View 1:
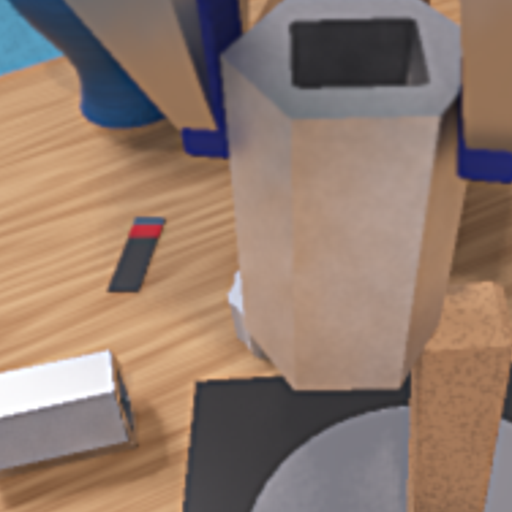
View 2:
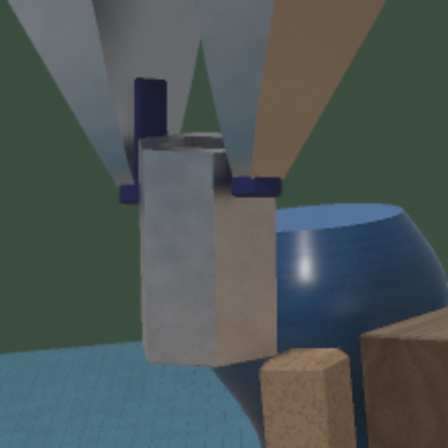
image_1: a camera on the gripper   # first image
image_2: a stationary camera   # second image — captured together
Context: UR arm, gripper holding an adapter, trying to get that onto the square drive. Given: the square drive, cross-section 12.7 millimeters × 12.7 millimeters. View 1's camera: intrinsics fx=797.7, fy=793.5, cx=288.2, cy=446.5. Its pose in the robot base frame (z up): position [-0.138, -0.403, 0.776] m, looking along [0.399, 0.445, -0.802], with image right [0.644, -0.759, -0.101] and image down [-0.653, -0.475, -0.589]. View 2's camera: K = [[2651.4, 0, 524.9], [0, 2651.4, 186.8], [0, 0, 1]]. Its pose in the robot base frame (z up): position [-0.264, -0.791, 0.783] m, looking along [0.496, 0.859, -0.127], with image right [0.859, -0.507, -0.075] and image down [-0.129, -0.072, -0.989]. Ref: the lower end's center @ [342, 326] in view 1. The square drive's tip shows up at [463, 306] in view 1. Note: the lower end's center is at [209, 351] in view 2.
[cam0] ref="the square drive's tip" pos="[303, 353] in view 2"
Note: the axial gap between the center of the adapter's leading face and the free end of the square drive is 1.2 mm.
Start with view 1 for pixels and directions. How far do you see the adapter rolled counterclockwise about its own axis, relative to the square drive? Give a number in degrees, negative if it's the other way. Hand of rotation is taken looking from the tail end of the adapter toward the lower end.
1

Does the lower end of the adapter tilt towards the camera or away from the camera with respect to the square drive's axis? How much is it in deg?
0°
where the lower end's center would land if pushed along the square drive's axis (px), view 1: [342, 332]

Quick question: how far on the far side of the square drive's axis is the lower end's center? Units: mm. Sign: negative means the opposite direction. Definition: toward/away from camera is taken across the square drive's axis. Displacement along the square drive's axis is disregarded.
-5.1

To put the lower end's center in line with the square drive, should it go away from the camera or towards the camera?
away
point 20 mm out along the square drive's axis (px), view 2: [293, 244]
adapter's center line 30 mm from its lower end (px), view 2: [206, 188]
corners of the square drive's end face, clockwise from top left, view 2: [264, 359], [289, 347], [341, 347], [318, 359]
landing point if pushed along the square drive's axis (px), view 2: [210, 358]
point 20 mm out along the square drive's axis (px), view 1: [476, 184]
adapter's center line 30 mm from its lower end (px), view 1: [352, 127]

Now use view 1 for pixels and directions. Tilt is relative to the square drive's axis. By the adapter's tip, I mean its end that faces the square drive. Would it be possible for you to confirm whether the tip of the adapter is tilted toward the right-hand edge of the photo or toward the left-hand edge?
It is tilted toward the left-hand edge.

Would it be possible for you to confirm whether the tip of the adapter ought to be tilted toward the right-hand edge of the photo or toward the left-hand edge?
It ought to be tilted toward the right-hand edge.
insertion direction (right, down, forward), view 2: [0.08, 0.99, 0.13]

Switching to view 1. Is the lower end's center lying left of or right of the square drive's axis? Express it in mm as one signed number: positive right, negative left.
-16.6

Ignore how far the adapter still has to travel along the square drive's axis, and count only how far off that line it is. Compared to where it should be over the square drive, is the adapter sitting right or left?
left

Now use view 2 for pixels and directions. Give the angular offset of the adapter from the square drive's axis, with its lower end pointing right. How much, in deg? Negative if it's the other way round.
-4

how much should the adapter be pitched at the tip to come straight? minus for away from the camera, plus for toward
+3°

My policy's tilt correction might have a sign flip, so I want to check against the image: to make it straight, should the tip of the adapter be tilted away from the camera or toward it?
The tip should be tilted toward the camera.
